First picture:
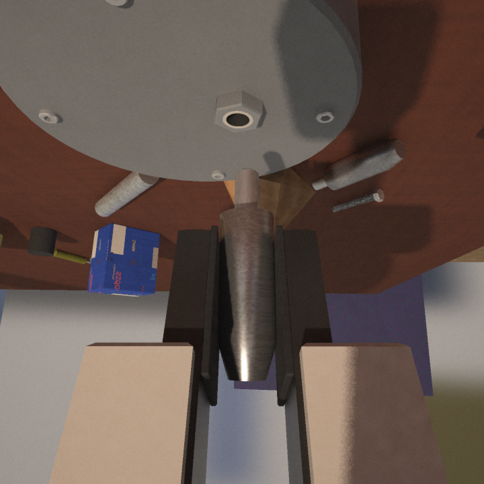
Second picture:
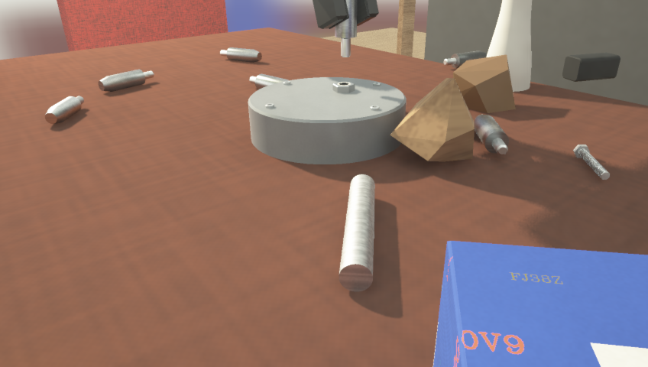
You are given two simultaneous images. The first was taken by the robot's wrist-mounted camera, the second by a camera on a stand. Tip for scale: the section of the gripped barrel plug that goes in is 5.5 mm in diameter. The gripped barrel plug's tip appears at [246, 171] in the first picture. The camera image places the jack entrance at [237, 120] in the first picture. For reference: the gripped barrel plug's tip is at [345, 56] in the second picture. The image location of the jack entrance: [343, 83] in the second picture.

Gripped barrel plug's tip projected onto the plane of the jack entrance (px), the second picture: [345, 82]
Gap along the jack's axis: 14.6 mm
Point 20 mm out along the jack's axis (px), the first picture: [235, 196]

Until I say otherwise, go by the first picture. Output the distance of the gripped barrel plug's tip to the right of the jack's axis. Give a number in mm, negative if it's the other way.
2.4

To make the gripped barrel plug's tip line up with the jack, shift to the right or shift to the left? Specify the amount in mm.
Left, 2.4 mm
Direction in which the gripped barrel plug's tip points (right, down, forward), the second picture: [0.01, 0.91, 0.41]

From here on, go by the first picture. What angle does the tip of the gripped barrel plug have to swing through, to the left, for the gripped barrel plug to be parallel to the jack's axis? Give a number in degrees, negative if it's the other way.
-1
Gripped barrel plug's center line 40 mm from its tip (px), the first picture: [247, 353]
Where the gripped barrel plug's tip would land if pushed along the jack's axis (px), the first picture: [248, 115]
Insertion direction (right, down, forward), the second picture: [0.02, 0.90, 0.44]

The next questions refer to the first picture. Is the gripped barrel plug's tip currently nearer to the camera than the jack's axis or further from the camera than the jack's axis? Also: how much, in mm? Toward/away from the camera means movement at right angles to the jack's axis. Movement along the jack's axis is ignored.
Nearer, 1.9 mm

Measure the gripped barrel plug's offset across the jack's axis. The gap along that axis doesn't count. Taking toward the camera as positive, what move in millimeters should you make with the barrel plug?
-1.9 mm

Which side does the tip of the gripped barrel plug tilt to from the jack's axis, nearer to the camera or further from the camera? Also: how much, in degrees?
Further, 1°
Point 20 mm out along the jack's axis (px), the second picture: [343, 48]
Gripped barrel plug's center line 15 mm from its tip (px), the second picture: [345, 29]

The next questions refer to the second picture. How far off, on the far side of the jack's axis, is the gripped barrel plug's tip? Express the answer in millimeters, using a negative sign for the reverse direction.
3.0
